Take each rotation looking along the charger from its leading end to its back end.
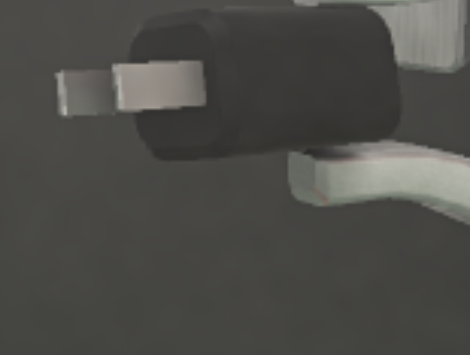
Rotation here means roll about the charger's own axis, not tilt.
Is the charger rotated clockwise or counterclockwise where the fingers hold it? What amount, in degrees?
counterclockwise, 13°
